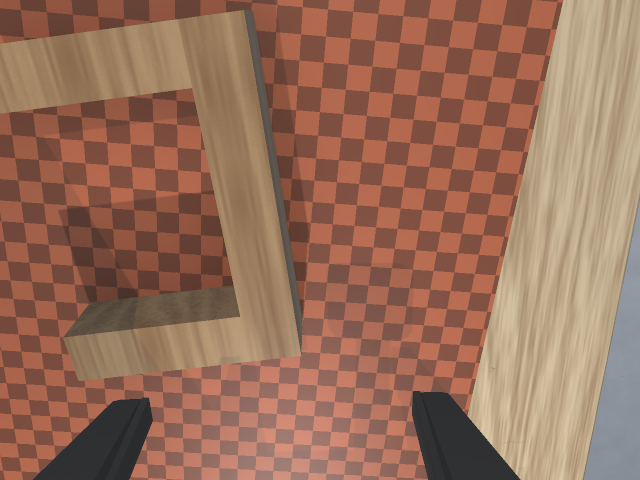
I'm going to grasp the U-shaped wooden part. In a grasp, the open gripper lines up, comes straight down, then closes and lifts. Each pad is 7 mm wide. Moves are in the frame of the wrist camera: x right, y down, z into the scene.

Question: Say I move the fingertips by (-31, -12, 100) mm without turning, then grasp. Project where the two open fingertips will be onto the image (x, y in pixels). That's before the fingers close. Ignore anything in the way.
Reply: (152, 310) and (302, 306)

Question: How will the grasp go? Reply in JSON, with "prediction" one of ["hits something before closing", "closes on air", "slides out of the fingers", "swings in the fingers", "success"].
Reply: {"prediction": "closes on air"}

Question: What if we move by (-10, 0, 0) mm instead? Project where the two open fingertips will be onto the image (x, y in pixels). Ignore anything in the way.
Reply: (112, 408) and (372, 402)

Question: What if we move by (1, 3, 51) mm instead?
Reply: (200, 370) and (390, 365)

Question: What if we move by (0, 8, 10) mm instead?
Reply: (163, 425) and (405, 419)
